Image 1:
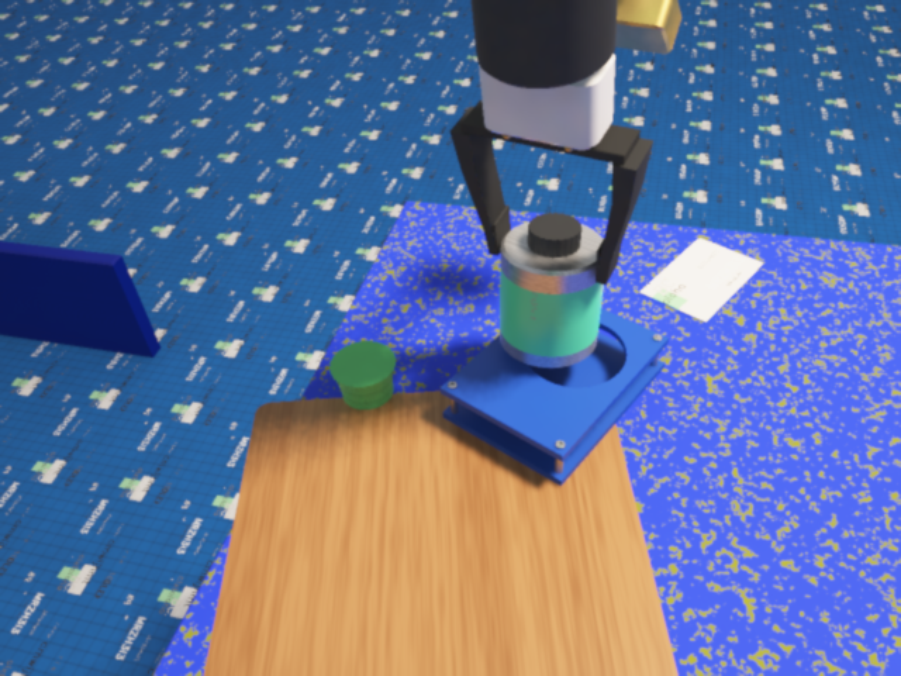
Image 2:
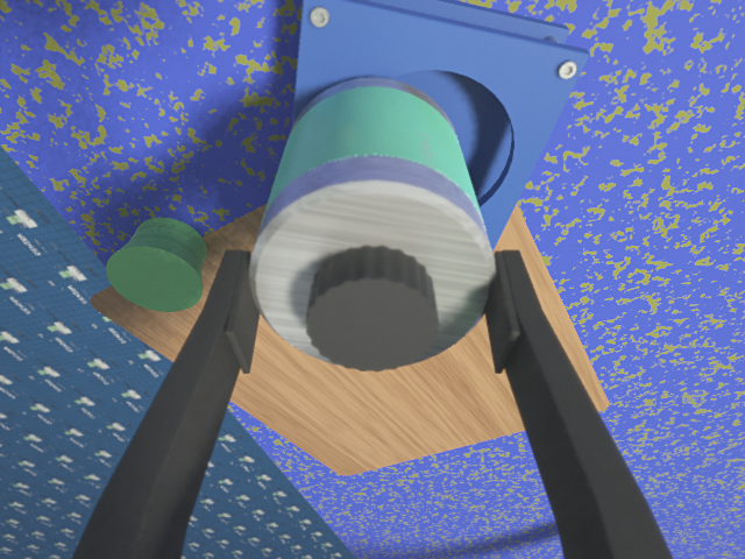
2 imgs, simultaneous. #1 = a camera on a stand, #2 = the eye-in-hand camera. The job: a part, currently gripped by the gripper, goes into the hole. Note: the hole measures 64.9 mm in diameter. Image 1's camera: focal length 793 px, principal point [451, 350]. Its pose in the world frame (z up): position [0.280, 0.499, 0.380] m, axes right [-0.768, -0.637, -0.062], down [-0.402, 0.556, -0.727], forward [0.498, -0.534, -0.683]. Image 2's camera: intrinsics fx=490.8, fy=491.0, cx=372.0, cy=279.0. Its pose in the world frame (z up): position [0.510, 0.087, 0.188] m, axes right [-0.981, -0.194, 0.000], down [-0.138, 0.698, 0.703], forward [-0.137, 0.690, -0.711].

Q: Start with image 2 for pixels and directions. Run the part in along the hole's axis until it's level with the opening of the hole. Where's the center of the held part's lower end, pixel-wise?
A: [372, 158]
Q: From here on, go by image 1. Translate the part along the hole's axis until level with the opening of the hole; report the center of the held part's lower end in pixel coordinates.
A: [547, 342]
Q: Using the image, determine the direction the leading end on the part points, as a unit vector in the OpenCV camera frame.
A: [0.03, 0.78, 0.63]
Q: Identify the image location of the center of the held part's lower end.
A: [547, 338]
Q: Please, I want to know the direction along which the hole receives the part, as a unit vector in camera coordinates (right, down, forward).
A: [0.06, 0.73, 0.68]
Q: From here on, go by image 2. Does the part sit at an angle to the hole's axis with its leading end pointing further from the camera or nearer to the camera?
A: Further
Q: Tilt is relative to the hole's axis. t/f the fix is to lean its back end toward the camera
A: false
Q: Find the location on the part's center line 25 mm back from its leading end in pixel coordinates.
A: [372, 199]
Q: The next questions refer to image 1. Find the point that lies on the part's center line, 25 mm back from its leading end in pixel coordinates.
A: [549, 307]
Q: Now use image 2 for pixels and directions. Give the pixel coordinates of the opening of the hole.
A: [424, 158]
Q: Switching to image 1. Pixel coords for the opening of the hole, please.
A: [575, 351]
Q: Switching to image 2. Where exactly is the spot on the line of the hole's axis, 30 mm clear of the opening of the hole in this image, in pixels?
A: [431, 207]
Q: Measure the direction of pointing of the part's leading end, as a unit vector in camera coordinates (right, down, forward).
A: [0.00, -0.64, 0.76]
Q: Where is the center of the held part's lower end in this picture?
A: [372, 163]
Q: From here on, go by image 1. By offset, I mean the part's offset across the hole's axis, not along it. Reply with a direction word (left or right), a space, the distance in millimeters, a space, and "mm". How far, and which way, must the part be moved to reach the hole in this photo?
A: right 18 mm
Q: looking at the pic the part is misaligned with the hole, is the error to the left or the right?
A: to the left
